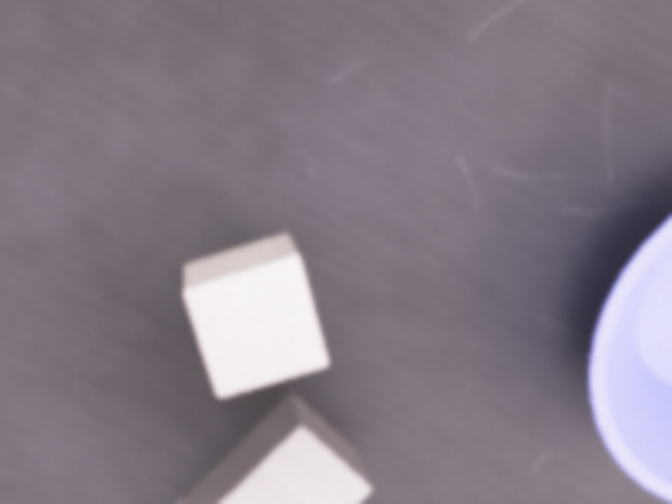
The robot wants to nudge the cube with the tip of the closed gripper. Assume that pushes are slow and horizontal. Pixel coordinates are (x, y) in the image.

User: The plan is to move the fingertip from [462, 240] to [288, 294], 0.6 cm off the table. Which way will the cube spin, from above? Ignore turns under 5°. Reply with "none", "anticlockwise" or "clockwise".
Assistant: none
